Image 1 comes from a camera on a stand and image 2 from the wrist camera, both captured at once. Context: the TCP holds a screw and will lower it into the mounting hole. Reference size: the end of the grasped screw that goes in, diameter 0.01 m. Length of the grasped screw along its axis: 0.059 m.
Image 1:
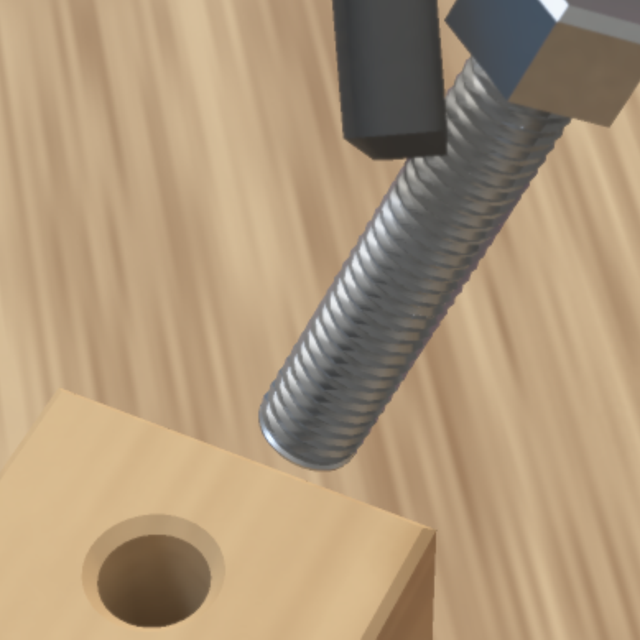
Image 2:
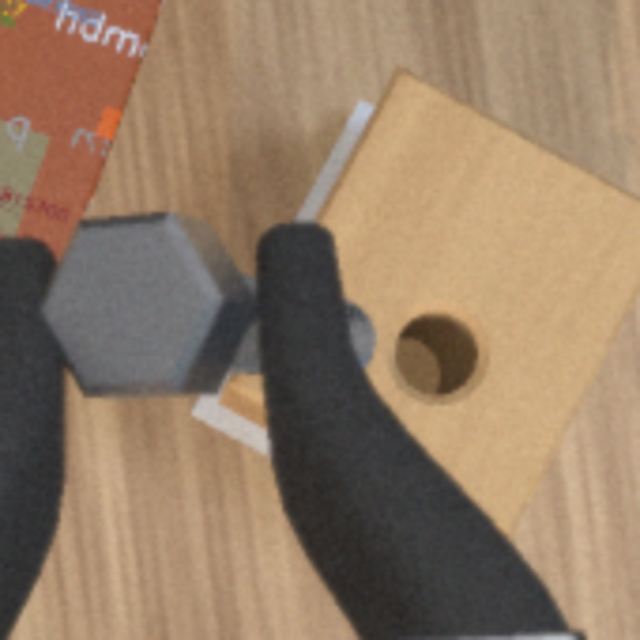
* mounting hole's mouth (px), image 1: (153, 572)
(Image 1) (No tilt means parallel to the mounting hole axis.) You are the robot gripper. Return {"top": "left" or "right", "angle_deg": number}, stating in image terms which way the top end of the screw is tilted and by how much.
{"top": "right", "angle_deg": 24}
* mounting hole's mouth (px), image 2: (437, 352)
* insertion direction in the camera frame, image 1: [-0.01, 0.69, 0.72]
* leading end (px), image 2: (337, 340)
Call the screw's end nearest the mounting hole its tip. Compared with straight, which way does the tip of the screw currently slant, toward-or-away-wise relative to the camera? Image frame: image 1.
Toward the camera
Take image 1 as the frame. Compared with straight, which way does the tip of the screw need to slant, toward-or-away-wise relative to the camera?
Away from the camera
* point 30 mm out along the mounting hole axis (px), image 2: (477, 327)
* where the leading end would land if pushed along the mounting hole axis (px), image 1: (308, 560)
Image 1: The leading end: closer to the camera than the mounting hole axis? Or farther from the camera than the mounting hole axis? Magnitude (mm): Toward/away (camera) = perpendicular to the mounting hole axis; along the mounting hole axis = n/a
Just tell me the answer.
farther, 0.3 mm
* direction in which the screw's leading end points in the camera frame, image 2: [0.35, 0.01, 0.94]
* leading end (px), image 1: (305, 431)
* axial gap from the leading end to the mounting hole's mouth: 19.8 mm
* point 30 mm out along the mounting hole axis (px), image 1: (137, 370)
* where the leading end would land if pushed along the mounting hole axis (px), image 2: (323, 356)
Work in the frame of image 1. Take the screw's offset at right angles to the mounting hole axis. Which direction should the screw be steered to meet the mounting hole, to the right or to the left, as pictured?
It should be steered to the left.
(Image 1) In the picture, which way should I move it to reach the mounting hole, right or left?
left
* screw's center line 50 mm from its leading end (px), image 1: (547, 43)
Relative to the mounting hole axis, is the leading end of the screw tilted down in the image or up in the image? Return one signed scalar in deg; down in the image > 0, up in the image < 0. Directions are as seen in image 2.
-2
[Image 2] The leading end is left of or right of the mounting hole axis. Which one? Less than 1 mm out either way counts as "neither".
left
